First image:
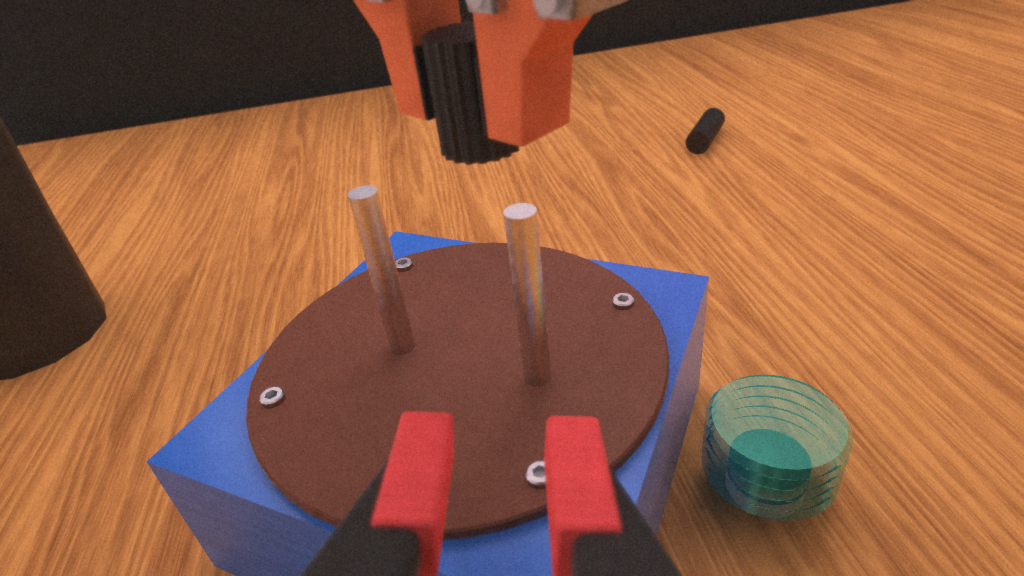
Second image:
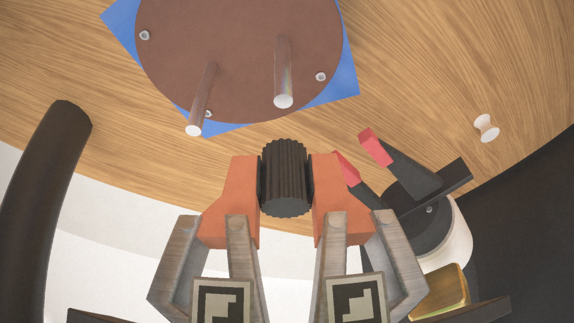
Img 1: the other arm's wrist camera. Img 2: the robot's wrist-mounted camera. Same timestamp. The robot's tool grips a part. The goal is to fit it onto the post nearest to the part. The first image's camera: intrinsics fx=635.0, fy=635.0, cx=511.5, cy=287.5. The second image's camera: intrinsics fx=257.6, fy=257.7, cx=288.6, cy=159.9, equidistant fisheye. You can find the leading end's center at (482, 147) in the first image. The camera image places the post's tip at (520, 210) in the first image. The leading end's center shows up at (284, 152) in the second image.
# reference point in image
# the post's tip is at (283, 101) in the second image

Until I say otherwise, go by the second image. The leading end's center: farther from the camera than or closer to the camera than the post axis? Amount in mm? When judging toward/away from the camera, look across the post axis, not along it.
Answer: 8.9 mm farther
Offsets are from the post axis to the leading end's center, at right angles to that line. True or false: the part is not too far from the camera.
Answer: False
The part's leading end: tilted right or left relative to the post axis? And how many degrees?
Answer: 0°
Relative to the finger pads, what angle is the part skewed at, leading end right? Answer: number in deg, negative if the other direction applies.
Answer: 0
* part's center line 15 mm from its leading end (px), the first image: (472, 74)
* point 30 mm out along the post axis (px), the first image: (506, 81)
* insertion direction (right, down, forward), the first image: [0.10, 0.81, 0.57]
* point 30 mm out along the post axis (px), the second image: (284, 163)
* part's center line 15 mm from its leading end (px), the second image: (285, 187)
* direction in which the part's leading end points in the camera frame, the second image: [-0.03, -0.82, 0.58]
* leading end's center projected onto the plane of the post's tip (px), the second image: (283, 117)
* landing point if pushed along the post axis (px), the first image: (492, 226)
